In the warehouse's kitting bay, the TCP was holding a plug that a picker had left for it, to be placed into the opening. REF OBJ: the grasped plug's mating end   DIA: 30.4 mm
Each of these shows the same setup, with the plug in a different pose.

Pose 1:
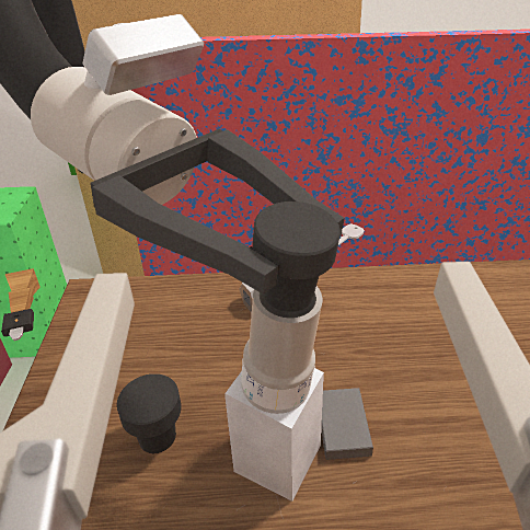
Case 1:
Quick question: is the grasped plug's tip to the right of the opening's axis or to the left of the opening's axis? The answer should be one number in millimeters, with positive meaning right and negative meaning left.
0
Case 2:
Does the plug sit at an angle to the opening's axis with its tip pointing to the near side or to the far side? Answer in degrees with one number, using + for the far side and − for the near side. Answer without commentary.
0
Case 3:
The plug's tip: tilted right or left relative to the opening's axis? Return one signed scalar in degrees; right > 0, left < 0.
0
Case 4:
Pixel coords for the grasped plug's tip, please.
(288, 292)
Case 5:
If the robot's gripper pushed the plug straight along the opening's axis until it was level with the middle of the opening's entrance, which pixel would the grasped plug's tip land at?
(287, 296)

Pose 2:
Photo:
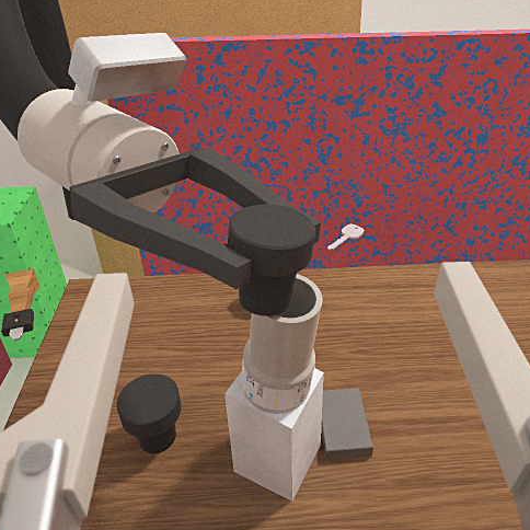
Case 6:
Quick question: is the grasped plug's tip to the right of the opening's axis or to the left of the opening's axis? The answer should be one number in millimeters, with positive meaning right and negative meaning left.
-12
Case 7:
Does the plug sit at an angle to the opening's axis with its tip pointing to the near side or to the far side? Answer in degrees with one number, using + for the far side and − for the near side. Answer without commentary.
-8
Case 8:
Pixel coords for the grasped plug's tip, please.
(264, 299)
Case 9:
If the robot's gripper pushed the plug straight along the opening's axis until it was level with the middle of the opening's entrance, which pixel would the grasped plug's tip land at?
(264, 301)

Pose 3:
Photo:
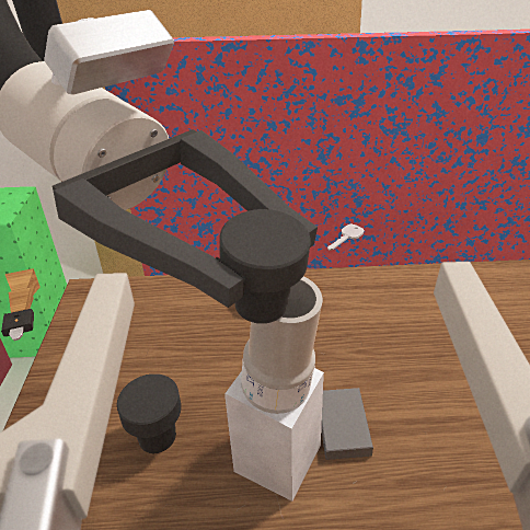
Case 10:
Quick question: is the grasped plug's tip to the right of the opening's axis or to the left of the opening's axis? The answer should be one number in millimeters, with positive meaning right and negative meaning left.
-14
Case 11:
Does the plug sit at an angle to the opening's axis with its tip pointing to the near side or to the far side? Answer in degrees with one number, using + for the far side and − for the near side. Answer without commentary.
2
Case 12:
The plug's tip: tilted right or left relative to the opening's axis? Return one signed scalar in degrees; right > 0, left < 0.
1
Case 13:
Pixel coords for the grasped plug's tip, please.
(261, 303)
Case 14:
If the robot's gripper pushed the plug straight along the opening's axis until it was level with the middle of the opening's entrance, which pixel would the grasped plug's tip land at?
(260, 308)

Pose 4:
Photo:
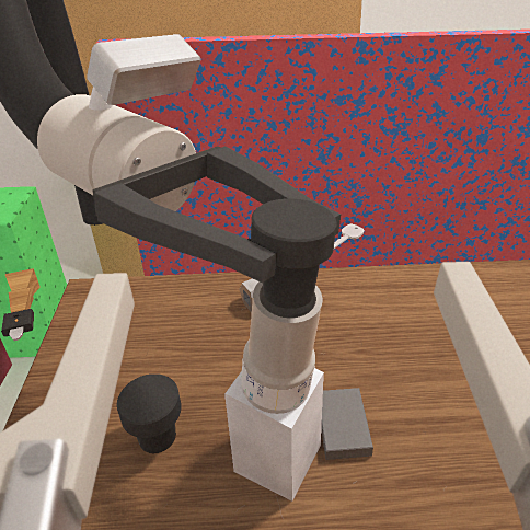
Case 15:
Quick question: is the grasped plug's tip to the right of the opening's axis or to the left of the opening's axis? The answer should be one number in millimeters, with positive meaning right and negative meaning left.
0
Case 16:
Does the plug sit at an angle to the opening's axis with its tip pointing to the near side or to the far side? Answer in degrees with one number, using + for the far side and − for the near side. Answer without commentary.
-7
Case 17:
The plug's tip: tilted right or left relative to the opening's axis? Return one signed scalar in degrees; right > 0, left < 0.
3
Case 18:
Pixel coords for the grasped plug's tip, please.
(288, 292)
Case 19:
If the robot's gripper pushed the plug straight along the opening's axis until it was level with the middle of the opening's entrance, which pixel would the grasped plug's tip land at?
(288, 296)

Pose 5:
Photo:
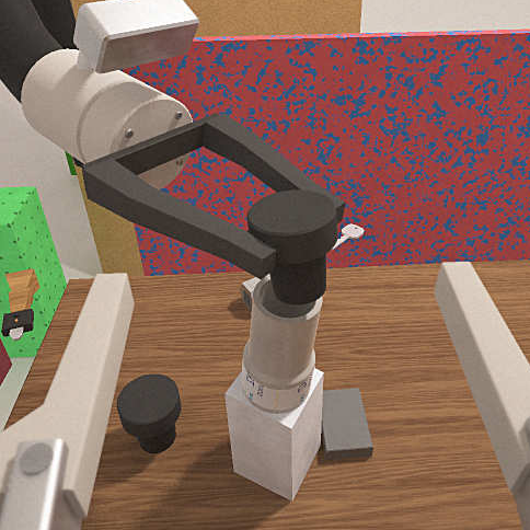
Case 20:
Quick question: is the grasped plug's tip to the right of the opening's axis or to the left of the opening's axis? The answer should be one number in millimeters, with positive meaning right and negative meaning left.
6
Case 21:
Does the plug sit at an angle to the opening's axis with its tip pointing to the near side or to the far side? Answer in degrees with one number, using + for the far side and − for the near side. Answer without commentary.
-6
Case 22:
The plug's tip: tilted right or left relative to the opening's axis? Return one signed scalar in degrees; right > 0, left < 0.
12
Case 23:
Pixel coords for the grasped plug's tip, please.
(299, 287)
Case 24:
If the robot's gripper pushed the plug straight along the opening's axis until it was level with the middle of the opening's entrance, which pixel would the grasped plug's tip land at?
(296, 307)
